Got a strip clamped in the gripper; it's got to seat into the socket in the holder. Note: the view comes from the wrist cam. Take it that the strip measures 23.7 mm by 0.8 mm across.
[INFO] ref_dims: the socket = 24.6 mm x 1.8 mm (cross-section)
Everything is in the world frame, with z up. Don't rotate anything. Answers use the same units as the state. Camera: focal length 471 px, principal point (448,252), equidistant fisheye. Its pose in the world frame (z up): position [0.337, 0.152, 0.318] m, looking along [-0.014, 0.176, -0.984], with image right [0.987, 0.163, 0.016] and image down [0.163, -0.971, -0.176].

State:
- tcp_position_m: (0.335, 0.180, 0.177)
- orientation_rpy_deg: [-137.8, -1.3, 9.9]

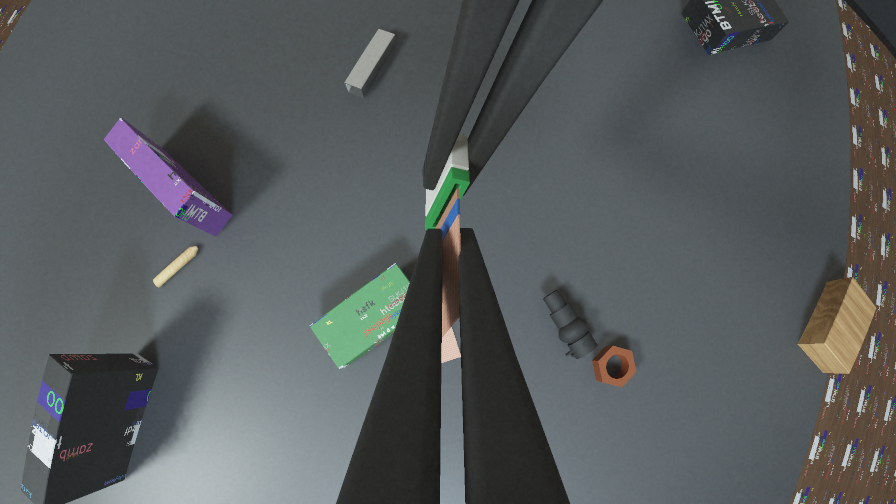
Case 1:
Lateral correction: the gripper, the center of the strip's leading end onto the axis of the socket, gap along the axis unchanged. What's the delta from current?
(0.001, -0.004, -0.008)
